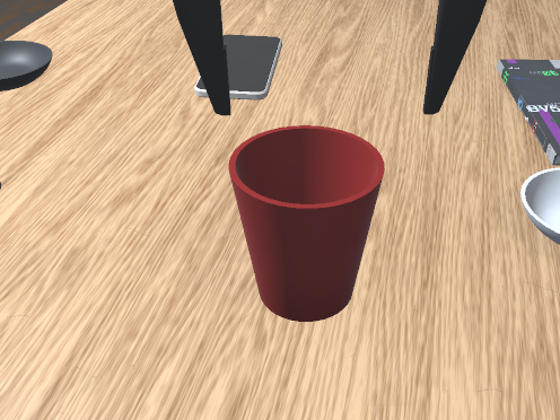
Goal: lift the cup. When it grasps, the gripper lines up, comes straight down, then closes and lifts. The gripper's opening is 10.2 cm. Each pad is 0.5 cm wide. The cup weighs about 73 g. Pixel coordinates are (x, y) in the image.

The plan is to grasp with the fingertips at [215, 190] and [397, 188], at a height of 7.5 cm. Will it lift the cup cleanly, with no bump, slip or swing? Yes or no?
Yes
